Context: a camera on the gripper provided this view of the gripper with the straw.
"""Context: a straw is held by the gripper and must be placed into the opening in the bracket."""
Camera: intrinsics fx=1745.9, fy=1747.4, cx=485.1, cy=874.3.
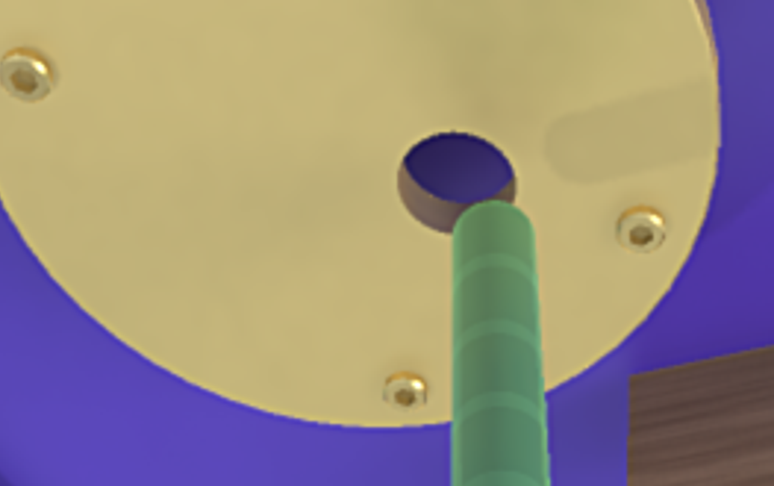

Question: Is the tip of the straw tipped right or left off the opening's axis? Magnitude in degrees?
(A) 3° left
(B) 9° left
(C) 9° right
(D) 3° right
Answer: A
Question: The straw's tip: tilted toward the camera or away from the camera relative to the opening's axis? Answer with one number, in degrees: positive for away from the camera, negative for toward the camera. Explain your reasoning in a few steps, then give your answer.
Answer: Tip at (493, 240)
30 mm back along its center line: (498, 386)
If it were straight, that would be at (479, 419)
The difference has a component of 31.6 px toward the camera
At about 6.91 px/mm, that's 31.6 / 6.91 = 4.6 mm
Its back end leans asin(4.6 / 30) = 9° that way, so its tip points away from the camera
Answer: 9
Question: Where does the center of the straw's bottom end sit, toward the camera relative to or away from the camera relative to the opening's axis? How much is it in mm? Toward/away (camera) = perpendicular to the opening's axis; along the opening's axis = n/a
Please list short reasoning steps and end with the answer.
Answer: Tip at (493, 240), opening at (456, 185)
Gap along the axis ≈ 15.7 mm
Pushed straight in, it lands at (500, 156)
Its miss has a component of 32.8 px toward the camera
Scale that way ≈ 6.93 px/mm
Offset = 32.8 / 6.93 = 4.7 mm
Answer: 4.7 mm toward
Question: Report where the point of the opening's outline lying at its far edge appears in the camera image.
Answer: (452, 235)
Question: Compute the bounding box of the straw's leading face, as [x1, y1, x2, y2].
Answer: [452, 200, 535, 277]
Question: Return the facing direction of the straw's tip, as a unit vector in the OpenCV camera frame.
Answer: [-0.01, -0.76, 0.65]
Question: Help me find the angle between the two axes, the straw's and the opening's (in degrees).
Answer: 9
